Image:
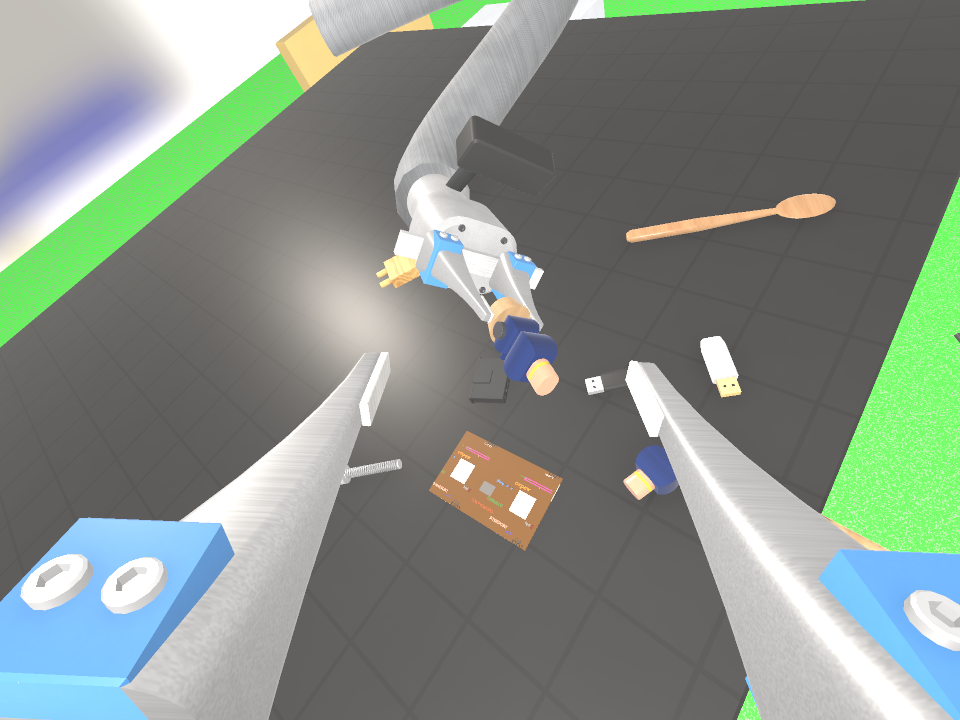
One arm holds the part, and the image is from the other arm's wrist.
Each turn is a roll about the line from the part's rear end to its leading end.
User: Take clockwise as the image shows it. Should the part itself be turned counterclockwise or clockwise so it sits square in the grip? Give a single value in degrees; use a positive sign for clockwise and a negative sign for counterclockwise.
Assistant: -0.1

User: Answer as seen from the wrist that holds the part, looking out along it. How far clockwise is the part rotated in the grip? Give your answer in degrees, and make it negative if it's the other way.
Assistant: -0.1
